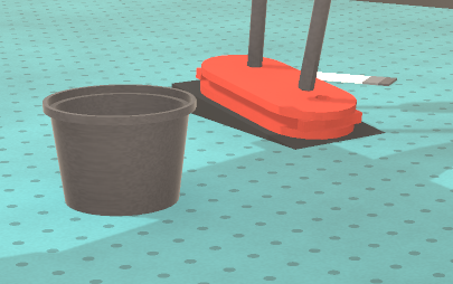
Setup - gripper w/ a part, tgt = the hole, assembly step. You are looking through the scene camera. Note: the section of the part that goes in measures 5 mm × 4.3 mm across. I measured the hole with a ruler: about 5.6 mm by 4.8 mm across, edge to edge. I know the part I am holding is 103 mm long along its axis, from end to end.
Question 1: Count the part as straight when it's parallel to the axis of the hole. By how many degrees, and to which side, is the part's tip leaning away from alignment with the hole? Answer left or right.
5.6 degrees, left
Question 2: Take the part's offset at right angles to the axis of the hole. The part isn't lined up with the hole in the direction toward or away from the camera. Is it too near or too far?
Too near
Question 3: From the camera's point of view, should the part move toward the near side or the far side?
Toward the far side.
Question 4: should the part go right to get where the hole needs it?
yes
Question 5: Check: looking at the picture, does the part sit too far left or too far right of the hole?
Too far left
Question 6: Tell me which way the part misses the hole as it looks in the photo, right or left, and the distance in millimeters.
Left, 5.7 millimeters
